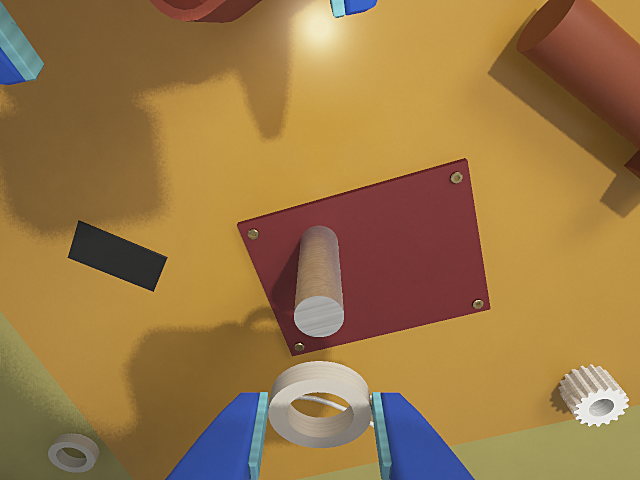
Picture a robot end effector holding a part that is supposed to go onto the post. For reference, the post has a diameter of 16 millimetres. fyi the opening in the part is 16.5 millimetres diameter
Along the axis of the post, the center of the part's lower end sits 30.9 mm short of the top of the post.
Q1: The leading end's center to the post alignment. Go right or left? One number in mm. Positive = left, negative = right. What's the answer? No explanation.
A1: 0.4

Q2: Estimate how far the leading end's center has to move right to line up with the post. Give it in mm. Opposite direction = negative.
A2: -0.4

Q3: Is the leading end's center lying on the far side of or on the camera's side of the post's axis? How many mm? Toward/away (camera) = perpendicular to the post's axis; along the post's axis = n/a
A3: Far side, 2.1 mm

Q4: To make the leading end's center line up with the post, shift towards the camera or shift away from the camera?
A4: Towards

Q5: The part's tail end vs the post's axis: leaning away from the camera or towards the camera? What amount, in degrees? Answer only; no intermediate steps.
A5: Away, 3.7 degrees

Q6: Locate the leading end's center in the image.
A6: [320, 396]

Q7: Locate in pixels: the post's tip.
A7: [319, 317]

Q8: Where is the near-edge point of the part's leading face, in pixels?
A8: [320, 360]

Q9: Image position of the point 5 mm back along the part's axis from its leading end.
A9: [319, 412]

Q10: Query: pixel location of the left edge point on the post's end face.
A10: [293, 317]

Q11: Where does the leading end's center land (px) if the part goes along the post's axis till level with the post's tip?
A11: [320, 322]

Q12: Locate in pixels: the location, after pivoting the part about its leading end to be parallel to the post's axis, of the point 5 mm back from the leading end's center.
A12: [320, 411]

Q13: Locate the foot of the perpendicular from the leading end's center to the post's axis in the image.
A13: [318, 390]

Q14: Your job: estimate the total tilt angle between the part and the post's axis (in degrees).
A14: 3.8 degrees
